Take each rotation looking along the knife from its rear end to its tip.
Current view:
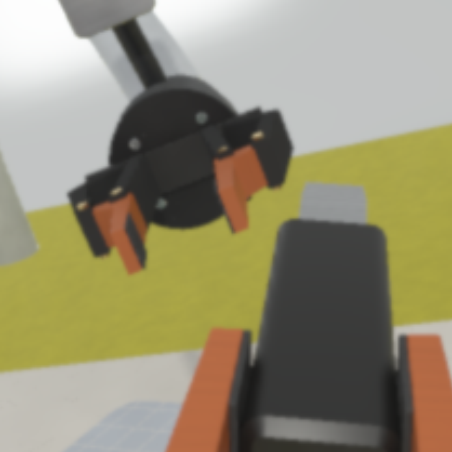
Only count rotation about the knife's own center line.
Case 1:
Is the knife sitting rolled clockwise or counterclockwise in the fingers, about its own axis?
clockwise
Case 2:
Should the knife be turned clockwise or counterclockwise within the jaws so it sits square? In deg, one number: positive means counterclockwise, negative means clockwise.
3
